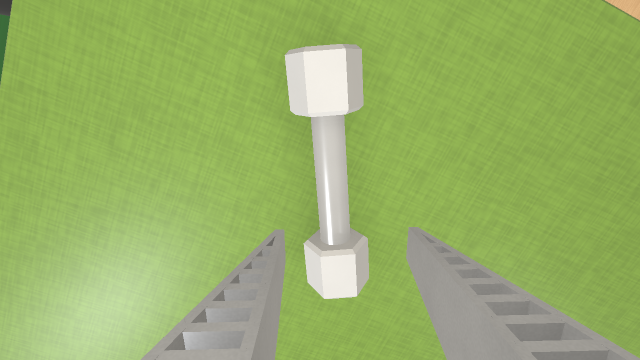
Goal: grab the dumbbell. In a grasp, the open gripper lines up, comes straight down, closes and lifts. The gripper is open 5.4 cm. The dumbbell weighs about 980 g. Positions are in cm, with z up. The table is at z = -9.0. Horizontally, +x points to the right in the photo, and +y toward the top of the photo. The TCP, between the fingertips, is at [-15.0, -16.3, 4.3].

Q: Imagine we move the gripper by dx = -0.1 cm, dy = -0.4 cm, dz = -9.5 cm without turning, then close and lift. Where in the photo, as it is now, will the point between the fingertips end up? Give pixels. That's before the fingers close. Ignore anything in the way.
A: [332, 184]

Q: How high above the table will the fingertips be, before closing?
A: 3.8 cm

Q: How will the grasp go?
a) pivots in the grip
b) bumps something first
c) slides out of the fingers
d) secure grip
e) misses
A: e

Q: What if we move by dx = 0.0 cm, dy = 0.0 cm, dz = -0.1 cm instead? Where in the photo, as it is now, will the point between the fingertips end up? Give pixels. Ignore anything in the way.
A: [346, 242]

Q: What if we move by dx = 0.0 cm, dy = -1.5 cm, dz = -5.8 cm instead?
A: [336, 219]

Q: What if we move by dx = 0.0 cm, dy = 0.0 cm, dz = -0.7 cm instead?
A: [344, 236]

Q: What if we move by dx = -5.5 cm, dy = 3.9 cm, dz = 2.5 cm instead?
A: [188, 179]

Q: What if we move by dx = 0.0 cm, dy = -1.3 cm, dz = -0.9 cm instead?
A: [343, 259]

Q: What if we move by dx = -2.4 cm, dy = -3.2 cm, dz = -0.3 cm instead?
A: [294, 300]

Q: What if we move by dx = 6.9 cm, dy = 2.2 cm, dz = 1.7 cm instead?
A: [535, 210]

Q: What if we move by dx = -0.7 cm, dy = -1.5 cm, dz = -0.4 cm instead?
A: [329, 268]
